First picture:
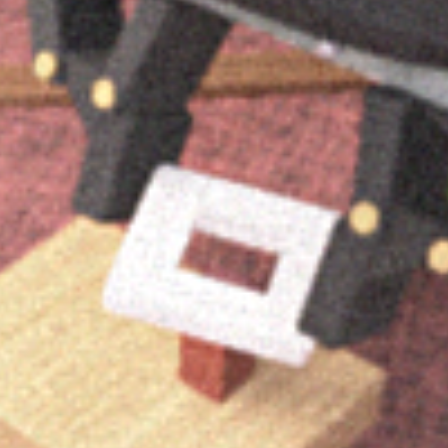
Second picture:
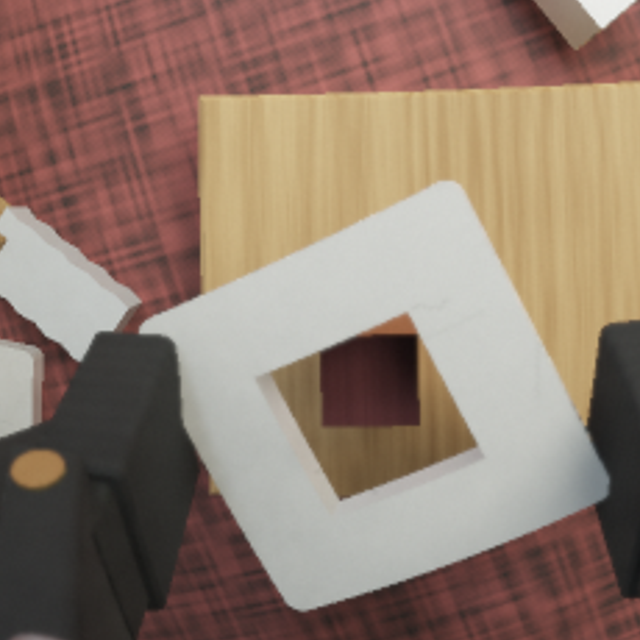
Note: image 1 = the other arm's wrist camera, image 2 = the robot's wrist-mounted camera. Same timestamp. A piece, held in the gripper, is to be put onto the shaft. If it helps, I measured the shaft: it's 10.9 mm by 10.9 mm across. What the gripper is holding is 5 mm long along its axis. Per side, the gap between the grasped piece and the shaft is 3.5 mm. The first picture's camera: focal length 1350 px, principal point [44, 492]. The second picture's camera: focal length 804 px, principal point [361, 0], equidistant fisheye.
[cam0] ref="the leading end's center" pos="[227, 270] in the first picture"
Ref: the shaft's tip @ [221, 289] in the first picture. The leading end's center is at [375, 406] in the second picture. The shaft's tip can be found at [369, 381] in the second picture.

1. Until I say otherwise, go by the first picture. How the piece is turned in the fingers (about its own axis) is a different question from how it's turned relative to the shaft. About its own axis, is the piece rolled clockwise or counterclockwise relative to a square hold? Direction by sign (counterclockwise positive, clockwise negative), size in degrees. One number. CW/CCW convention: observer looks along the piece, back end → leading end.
25.4
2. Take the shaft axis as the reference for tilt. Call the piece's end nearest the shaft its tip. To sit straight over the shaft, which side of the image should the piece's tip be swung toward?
Right
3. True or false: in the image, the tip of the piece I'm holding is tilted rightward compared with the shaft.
False
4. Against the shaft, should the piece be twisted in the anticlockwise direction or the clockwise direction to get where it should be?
clockwise
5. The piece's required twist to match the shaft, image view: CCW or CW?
CW
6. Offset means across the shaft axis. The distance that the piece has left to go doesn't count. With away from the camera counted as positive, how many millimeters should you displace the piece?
-2.1 mm
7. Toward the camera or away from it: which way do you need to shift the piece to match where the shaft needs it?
Toward
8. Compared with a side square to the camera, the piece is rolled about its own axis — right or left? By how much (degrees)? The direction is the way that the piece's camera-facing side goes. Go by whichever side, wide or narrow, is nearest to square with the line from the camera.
left, 3.5°
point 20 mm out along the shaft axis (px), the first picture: [226, 203]
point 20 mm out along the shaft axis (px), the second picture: [365, 435]
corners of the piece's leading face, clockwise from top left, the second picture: [150, 317], [455, 173], [611, 476], [302, 594]
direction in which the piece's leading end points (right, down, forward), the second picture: [0.16, 0.17, 0.97]
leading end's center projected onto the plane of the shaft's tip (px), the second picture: [375, 399]
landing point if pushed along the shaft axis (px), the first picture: [226, 282]
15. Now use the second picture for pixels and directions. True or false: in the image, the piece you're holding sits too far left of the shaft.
False
